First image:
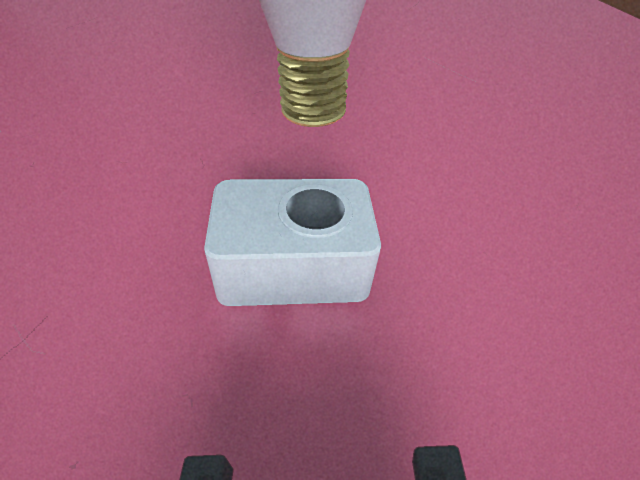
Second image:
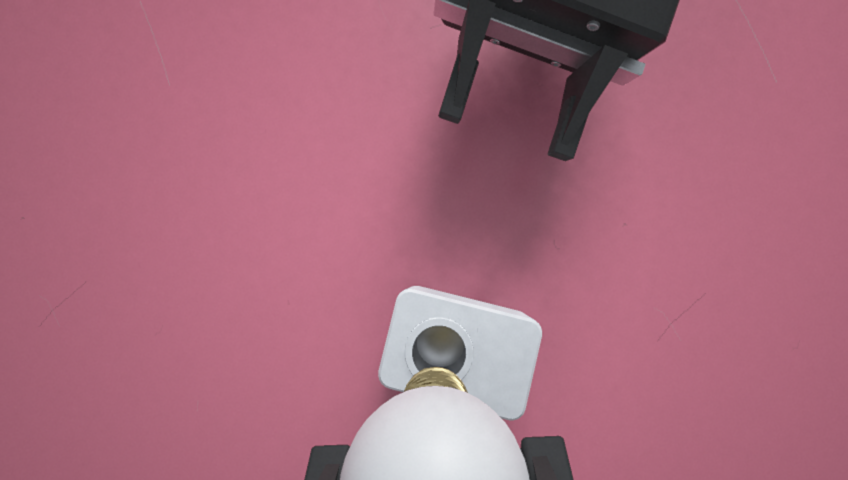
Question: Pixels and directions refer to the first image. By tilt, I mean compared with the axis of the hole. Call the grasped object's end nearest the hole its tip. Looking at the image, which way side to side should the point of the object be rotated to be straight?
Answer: Left
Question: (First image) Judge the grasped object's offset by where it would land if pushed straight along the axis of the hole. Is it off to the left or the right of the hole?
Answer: left
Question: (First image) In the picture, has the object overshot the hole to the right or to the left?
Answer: It has overshot to the left.
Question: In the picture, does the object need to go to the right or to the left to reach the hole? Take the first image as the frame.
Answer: It needs to go to the right.
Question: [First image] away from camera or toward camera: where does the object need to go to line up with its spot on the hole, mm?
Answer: toward camera, 7.2 mm
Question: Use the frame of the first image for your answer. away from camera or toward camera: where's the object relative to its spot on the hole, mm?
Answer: away from camera, 7.2 mm
